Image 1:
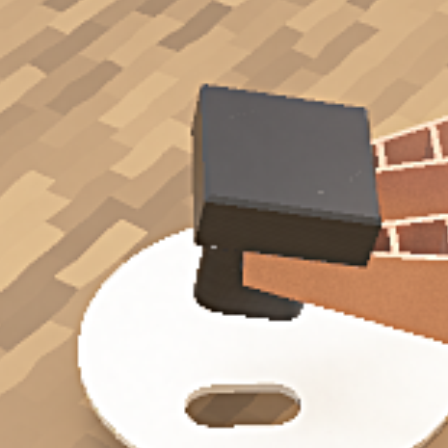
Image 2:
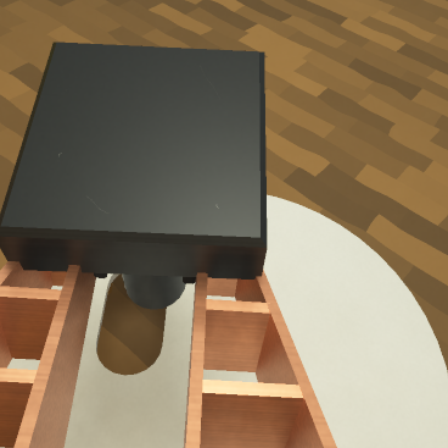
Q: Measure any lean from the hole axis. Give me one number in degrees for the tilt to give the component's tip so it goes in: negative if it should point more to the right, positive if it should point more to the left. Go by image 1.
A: -11°
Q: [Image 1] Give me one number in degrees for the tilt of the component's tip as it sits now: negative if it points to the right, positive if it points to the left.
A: +11°
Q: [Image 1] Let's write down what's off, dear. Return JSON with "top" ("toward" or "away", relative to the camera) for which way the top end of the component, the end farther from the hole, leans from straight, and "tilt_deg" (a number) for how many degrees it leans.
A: {"top": "toward", "tilt_deg": 2}
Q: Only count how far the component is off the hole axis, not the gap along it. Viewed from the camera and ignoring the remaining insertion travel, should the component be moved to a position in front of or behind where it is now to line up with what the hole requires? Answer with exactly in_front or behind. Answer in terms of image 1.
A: in_front
